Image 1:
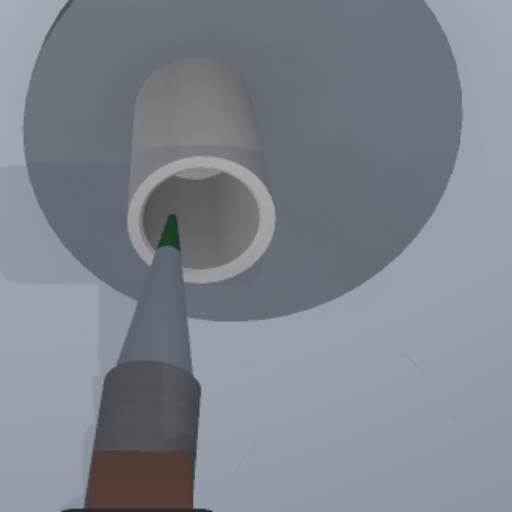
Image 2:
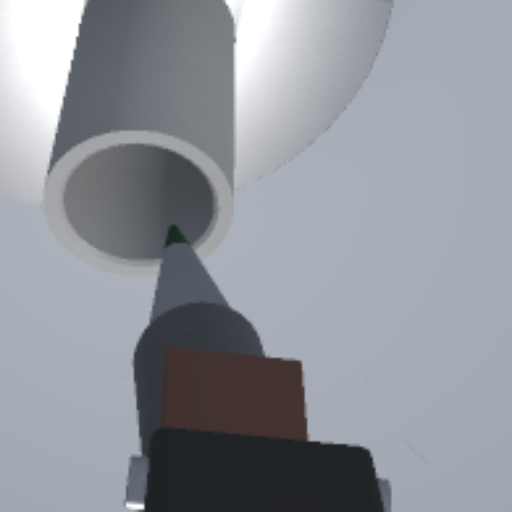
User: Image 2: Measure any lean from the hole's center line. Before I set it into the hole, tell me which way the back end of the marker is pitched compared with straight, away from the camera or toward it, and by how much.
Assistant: Toward the camera by 16.2°
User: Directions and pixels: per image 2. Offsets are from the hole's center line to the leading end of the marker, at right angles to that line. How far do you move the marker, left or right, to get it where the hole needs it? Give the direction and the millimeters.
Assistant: 6.4 mm left
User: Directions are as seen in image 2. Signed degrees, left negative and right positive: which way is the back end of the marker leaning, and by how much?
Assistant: +6.0°
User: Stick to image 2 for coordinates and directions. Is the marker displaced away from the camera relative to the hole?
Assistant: Yes
